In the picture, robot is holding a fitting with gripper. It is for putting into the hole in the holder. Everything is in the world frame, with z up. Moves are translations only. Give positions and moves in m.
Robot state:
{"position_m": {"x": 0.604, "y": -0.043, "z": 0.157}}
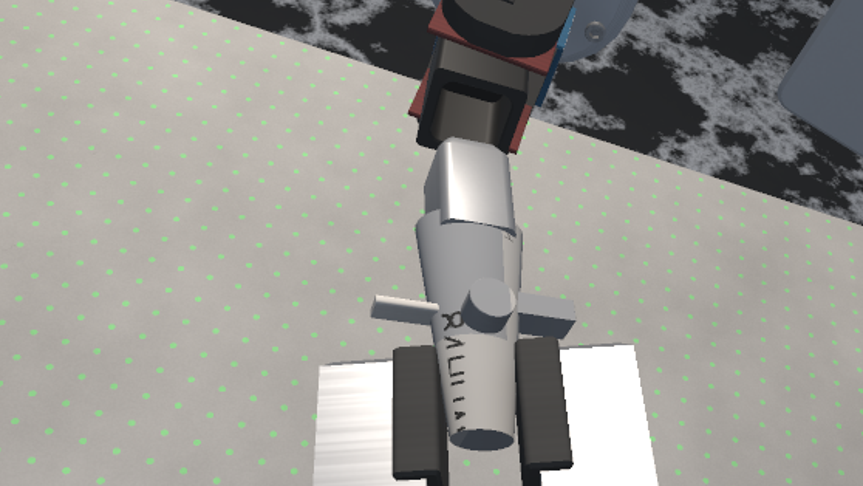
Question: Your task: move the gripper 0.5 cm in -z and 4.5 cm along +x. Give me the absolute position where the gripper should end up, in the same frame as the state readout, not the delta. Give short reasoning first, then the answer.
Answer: Now at {"x": 0.604, "y": -0.043, "z": 0.157}
Move by {"x": 0.045, "y": 0.000, "z": -0.005}
x: 0.604 + 0.045 = 0.649
y: -0.043 + 0.000 = -0.043
z: 0.157 - 0.005 = 0.152
So: {"x": 0.649, "y": -0.043, "z": 0.152}
